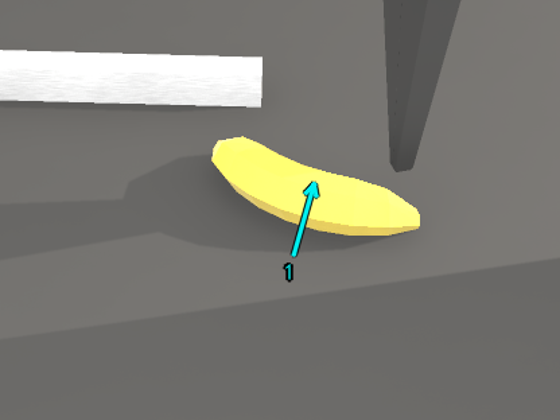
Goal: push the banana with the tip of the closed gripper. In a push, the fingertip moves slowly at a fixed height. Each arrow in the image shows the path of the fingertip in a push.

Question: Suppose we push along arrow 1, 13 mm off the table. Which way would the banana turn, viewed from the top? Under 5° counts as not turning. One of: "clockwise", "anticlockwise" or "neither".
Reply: anticlockwise

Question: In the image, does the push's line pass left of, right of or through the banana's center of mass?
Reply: Right of it

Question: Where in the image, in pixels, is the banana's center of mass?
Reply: (299, 188)

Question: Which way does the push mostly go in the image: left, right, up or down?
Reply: up

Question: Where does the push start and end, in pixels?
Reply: From (293, 254) to (314, 184)
